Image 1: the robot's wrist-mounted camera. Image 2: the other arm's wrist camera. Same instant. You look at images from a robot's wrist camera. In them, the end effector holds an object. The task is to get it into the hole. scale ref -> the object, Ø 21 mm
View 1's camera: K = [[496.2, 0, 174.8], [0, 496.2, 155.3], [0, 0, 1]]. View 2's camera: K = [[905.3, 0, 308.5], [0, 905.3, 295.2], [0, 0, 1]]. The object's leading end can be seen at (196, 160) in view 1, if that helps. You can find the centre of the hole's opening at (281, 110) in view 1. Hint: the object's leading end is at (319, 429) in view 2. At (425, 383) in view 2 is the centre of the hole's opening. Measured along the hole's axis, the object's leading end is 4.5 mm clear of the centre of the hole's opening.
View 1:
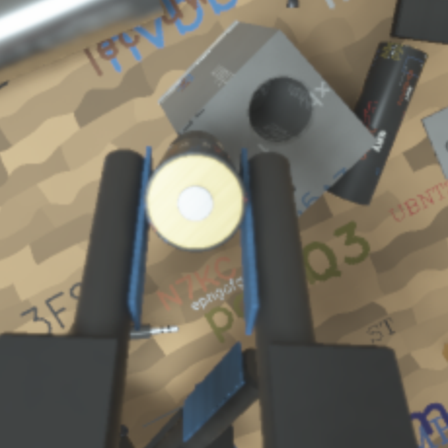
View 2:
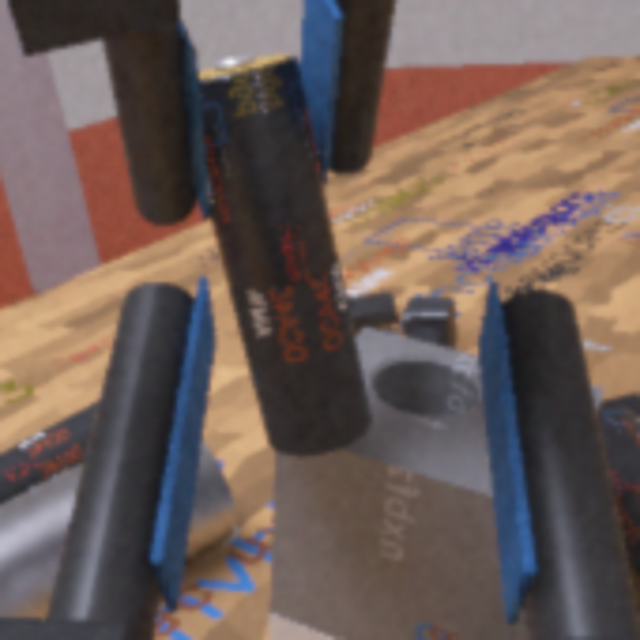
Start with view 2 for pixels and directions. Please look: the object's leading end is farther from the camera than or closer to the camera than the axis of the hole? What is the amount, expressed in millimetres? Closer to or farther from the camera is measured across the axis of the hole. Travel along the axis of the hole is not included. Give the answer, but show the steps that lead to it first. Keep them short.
View 2: tip at (319, 429), hole at (425, 383)
View 1: tip at (196, 160), hole at (281, 110)
Let g be the gap along the axis, d the offset away from view 2's camera, and s the offset to the right in view 2
s ≈ -20.9 mm
In view 2 it looks -11.3 mm out along the axis: 0.85 g + 0.52 d + 0.03 s = -11.3
In view 1 it looks 29.5 mm across the axis (down is positive): -1.0 d - 0.09 s = 29.5
Solving: g = 4.3 mm, d = -27.6 mm
So: closer, 27.6 mm
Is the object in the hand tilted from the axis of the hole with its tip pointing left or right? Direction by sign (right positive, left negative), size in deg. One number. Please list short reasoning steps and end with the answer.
Tip at (319, 429)
50 mm back along its center line: (262, 181)
If it were straight, that would be at (334, 185)
The difference has a component of 75.2 px left
At about 5.76 px/mm, that's 75.2 / 5.76 = 13.1 mm
Its tail end leans asin(13.1 / 50) = 15° that way, so its tip points right
So: 15
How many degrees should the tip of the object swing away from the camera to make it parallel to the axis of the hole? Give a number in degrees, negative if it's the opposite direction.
6
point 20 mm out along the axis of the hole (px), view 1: (304, 125)
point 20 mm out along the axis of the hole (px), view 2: (435, 303)
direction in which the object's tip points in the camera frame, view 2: [0.21, 0.92, 0.33]
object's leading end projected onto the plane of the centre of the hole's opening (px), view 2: (318, 448)
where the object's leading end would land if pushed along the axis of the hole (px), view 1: (193, 156)
